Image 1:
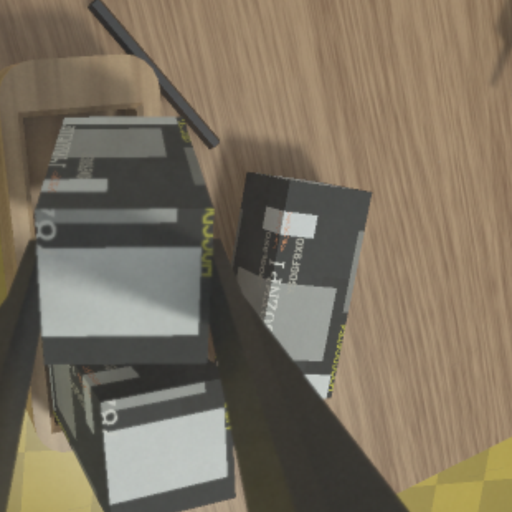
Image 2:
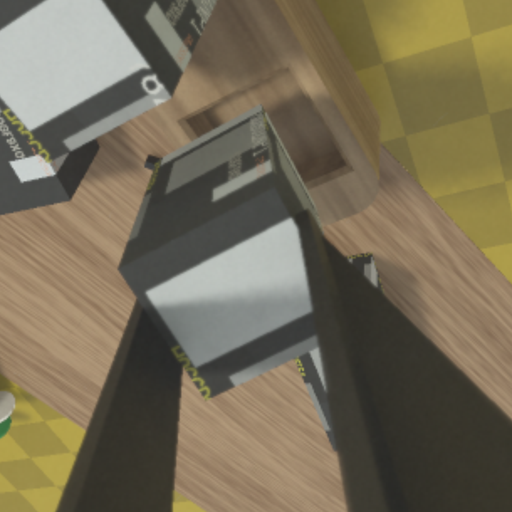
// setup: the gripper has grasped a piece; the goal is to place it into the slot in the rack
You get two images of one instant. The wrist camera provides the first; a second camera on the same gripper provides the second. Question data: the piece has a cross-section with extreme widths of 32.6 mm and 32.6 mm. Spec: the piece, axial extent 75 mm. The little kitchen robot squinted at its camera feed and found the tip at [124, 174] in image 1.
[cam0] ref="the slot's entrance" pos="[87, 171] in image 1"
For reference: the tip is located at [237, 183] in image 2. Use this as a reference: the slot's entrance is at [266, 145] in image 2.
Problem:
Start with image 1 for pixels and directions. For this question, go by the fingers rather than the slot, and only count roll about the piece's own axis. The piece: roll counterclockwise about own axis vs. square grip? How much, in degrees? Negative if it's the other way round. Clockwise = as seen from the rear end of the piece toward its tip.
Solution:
0.0
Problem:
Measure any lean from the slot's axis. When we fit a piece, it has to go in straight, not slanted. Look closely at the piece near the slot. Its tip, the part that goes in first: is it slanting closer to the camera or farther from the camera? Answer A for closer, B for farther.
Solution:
B
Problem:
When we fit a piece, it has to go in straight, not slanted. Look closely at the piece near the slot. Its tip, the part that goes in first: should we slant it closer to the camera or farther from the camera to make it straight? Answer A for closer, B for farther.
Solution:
A
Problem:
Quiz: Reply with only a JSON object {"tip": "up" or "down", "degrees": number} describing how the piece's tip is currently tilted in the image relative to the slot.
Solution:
{"tip": "up", "degrees": 16.3}
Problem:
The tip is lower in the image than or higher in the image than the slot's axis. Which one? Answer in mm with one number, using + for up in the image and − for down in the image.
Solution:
2.8
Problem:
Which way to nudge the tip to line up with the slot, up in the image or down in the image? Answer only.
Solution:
down
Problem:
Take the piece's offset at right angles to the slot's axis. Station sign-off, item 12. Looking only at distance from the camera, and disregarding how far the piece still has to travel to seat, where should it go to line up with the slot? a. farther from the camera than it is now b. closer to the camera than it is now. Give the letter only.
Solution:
b
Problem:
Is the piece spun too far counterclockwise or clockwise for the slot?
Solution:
Clockwise
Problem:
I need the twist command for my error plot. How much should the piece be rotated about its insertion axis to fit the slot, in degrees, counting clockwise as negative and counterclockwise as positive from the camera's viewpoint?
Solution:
2.4°
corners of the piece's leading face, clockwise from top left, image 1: [64, 117], [183, 116], [180, 227], [68, 228]
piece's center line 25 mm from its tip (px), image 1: [124, 203]
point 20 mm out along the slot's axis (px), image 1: [104, 178]
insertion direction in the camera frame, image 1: [-0.31, -0.20, 0.93]
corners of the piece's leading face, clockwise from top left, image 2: [156, 160], [261, 103], [315, 205], [215, 256]
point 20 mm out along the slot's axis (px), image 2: [256, 184]
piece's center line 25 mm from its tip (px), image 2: [237, 212]
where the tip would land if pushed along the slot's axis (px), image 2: [245, 154]
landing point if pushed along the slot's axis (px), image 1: [110, 169]
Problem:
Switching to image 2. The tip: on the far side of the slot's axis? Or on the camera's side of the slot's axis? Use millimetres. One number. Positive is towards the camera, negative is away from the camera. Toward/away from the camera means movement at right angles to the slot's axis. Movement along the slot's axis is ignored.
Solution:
-4.9
